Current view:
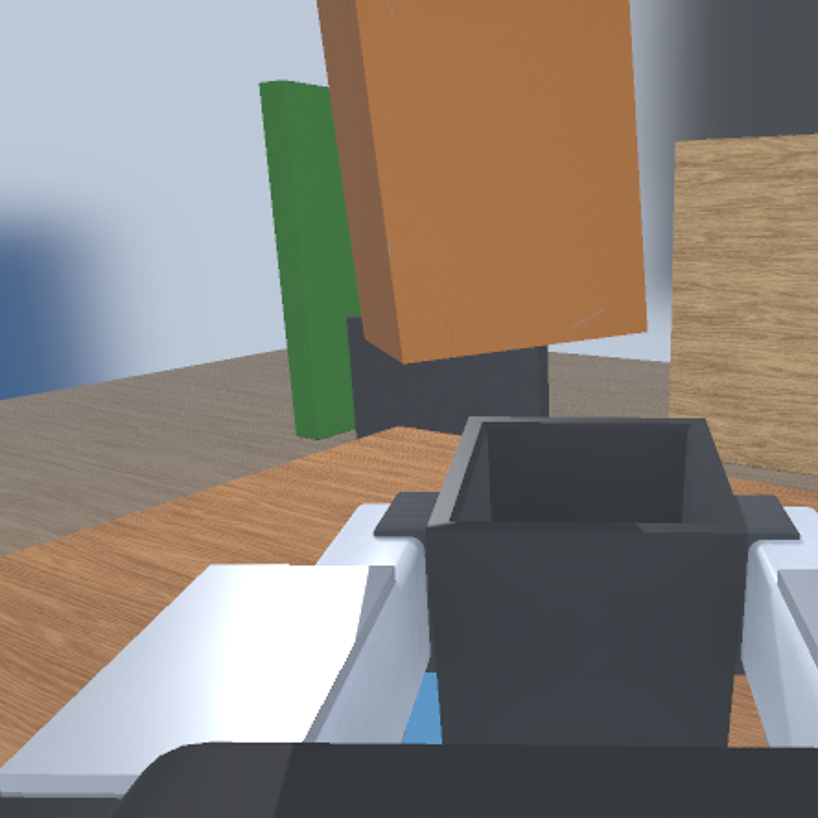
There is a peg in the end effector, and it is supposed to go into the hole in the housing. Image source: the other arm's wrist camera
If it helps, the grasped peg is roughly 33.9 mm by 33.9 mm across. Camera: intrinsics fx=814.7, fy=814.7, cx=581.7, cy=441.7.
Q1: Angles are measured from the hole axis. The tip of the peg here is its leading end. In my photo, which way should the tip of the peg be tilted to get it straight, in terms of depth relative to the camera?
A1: Away from the camera
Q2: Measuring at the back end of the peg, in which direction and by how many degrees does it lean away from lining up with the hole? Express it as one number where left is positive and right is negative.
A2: +4°
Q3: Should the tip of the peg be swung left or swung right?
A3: It should be swung left.
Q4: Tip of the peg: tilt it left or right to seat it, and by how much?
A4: Left by 4°
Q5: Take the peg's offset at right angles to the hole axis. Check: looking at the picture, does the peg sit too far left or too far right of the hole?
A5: Too far left
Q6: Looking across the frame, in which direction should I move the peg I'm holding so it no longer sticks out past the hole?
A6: To the right.
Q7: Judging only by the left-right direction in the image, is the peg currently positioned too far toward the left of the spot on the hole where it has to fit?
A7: Yes
